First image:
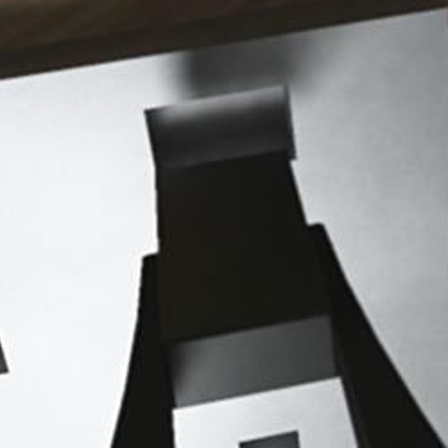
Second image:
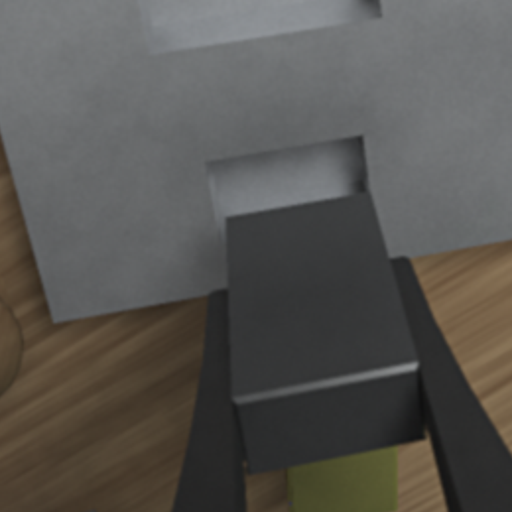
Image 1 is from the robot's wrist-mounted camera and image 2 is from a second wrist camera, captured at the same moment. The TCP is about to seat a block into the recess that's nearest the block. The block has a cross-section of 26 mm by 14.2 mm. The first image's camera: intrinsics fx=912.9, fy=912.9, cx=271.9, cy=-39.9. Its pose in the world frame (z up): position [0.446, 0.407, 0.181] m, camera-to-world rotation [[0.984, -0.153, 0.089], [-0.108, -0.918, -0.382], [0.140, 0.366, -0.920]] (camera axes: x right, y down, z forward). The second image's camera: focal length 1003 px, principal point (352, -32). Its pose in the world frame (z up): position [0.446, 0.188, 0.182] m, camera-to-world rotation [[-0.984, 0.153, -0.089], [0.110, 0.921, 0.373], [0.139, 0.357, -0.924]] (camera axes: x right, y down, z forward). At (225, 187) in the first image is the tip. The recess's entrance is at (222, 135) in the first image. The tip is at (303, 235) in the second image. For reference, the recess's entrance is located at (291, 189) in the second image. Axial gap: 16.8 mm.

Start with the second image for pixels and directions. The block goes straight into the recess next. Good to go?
Yes. It's lined up and straight, so slide it straight in.
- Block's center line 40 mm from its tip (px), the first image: (249, 342)
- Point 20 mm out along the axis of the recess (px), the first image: (231, 191)
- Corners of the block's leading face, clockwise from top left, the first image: (157, 171), (284, 149), (290, 203), (167, 225)
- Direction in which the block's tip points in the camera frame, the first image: [-0.14, -0.38, 0.92]
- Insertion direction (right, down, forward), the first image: [-0.14, -0.37, 0.92]
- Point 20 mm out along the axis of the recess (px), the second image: (300, 252)
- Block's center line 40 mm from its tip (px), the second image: (329, 400)
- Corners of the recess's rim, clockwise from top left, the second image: (204, 162), (363, 134), (373, 216), (220, 243)
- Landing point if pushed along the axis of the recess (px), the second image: (295, 183)
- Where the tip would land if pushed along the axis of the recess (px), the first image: (218, 141)
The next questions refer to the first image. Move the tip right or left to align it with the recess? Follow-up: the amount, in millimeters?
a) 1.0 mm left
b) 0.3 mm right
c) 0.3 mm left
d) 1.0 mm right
d
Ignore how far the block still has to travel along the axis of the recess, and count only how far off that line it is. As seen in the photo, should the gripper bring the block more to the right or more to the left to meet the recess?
It should bring it more to the right.
